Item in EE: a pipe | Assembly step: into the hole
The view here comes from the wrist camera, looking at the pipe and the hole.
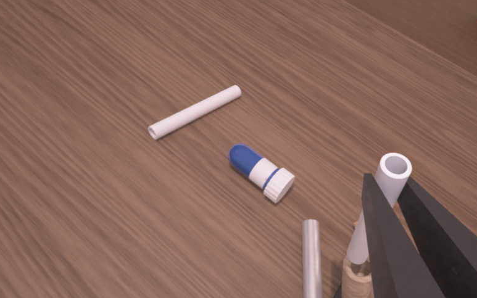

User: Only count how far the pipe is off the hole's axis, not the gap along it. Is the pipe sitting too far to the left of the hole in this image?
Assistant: Yes
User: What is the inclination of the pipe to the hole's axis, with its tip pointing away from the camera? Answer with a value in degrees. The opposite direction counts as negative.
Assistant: 13
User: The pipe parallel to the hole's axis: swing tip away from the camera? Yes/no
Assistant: No
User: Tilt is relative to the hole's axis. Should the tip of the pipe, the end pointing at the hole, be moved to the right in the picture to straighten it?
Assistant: Yes
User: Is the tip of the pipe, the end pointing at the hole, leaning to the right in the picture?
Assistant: No
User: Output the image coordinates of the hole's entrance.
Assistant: [361, 265]
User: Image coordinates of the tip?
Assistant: [357, 254]
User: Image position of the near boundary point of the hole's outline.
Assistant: [360, 274]
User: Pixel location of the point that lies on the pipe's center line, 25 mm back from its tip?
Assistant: [363, 239]
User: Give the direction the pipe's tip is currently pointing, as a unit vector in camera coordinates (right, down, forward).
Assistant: [0.00, 0.63, 0.77]
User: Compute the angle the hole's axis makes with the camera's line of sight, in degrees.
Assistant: 33
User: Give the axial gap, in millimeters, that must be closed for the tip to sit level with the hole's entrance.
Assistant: 14 mm
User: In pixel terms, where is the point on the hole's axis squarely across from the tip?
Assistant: [362, 254]
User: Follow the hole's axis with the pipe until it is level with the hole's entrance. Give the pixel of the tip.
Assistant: [355, 265]
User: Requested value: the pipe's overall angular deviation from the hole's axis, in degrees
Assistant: 15
